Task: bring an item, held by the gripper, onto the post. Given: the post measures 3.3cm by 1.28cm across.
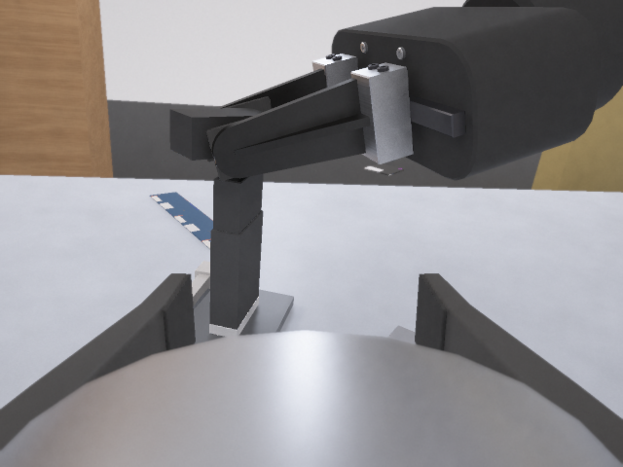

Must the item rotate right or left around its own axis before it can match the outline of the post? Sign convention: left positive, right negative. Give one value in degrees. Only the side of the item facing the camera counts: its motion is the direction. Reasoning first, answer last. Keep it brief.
Across its lower end, its midline runs from (180, 155) to (259, 148)
Matched to the post, that would run from (203, 161) to (238, 143)
So it's rolled about 37° left
Answer: -37
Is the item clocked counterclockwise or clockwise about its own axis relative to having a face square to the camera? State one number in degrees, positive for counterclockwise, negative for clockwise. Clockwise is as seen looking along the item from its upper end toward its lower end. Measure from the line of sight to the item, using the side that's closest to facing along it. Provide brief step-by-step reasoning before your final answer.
Across its lower end, its midline runs from (180, 155) to (259, 148)
Square to the camera, that would run from (175, 149) to (267, 154)
So it's rolled about 31° counterclockwise
Answer: 31
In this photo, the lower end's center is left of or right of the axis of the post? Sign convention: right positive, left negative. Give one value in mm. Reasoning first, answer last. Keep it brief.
Lower end at (222, 151), post at (240, 171)
Gap along the axis ≈ 13.3 mm
Pushed straight on, it lands at (222, 181)
Its miss has a component of 17.9 px left
Scale that way ≈ 2.22 px/mm
Offset = 17.9 / 2.22 = 8.1 mm
Answer: -8.1
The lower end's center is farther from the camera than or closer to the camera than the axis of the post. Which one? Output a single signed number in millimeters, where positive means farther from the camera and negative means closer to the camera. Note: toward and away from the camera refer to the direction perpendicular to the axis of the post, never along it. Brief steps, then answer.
Lower end at (222, 151), post at (240, 171)
Gap along the axis ≈ 13.3 mm
Pushed straight on, it lands at (222, 181)
Its miss has a component of 10.4 px closer to the camera
Scale that way ≈ 0.66 px/mm
Offset = 10.4 / 0.66 = 15.8 mm
Answer: -15.8
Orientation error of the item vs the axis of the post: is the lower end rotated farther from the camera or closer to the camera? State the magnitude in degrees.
Closer, 1 deg
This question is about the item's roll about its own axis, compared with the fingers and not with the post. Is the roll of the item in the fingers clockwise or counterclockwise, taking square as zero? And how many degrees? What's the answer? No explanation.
Counterclockwise, 20 deg
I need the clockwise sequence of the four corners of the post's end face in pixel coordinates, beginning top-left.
(213, 179), (239, 161), (263, 165), (240, 183)
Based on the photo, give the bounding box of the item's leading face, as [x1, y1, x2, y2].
[170, 144, 272, 160]
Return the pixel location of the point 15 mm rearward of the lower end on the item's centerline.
(223, 116)
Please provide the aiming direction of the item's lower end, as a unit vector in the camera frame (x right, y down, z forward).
[-0.10, 0.92, 0.38]
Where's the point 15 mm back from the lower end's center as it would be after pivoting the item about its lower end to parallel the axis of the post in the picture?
(223, 116)
